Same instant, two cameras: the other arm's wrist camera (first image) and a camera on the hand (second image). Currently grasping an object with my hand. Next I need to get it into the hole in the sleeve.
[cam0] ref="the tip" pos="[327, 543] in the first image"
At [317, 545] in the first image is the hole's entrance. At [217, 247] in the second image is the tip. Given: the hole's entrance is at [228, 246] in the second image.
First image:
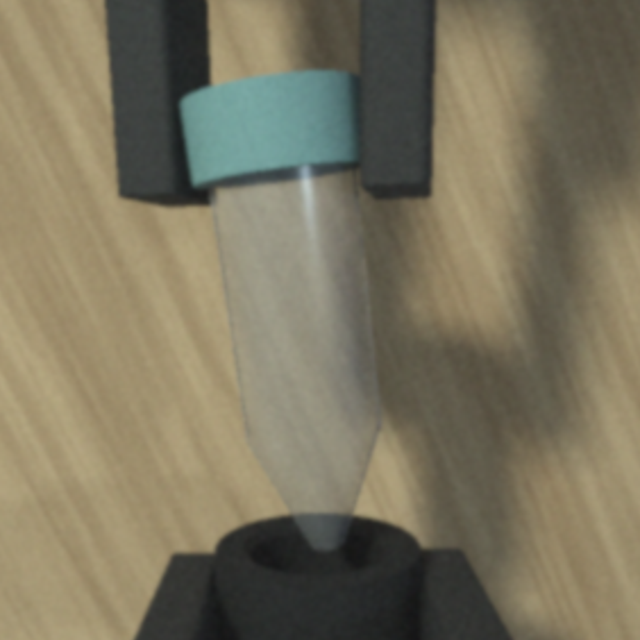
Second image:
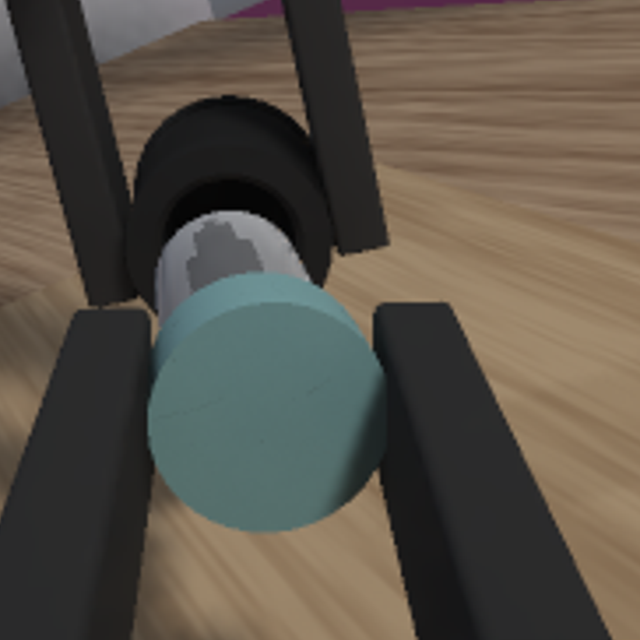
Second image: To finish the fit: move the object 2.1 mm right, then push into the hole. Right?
Not yet. Tilt the object's tail end 5 degrees left and 4 degrees away from the camera, pivoting on its tip. Then make that move, and push it straight in.

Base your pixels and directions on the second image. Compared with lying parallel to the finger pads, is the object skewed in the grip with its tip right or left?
left
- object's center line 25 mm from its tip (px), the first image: [312, 420]
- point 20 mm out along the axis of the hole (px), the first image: [316, 446]
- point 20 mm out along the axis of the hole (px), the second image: [228, 283]
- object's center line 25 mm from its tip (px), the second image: [229, 285]
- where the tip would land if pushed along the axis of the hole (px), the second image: [218, 246]
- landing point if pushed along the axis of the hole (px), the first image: [327, 546]
